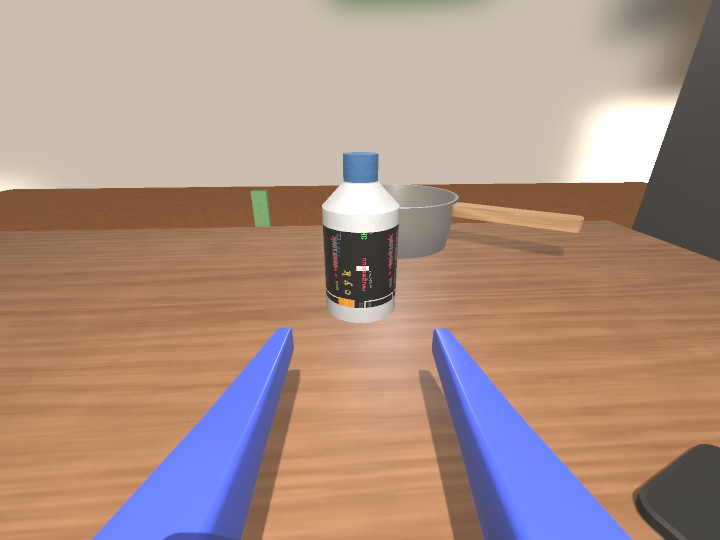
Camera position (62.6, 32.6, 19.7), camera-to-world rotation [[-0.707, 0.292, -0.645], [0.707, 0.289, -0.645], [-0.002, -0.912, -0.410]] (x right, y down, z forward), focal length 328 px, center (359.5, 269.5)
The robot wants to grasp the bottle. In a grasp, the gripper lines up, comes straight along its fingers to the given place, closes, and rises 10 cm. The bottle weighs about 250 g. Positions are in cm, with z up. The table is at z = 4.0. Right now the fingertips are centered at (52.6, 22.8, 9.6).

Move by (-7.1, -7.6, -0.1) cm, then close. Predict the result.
A finger catches its edge, and pushes it aside.
